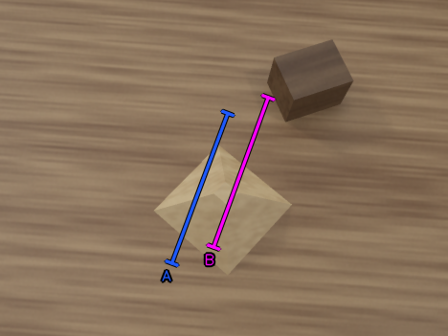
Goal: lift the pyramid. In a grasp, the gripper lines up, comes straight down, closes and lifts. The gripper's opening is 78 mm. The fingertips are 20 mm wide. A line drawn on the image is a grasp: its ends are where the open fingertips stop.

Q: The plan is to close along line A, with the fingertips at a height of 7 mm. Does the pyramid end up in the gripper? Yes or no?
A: No
